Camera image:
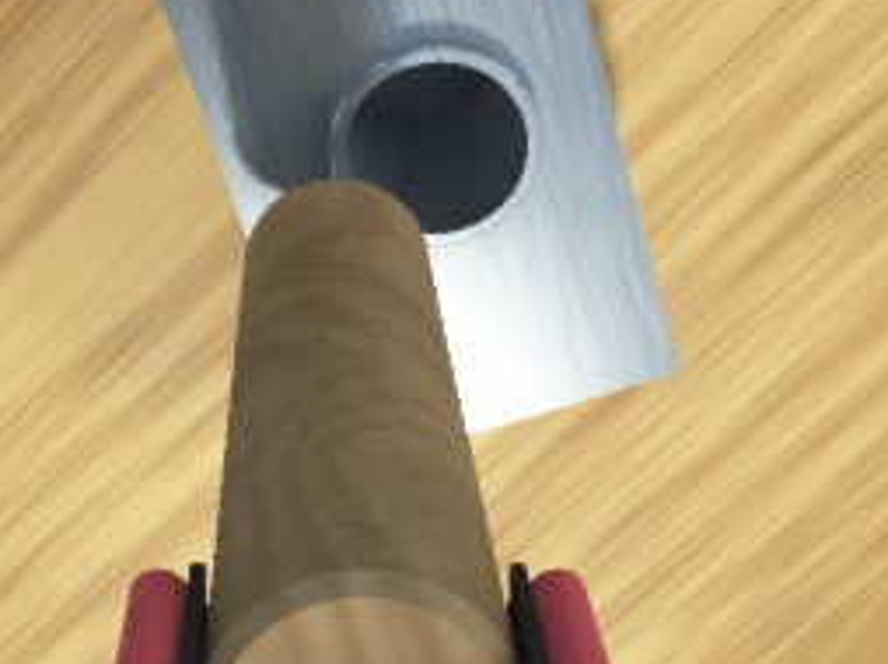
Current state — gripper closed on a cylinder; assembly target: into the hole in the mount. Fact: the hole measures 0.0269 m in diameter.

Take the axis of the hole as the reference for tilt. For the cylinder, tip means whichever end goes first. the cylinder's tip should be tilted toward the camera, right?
yes
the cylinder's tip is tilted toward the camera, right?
no
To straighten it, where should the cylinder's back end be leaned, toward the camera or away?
It should be leaned away from the camera.
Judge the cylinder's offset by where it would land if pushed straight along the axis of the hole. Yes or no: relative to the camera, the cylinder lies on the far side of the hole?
Yes
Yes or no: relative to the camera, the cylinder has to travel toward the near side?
Yes
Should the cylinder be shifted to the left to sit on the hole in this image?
No
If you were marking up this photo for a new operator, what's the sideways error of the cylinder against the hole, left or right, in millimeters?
Left, 17.2 mm
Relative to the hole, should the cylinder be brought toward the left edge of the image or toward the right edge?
It should be brought toward the right edge.
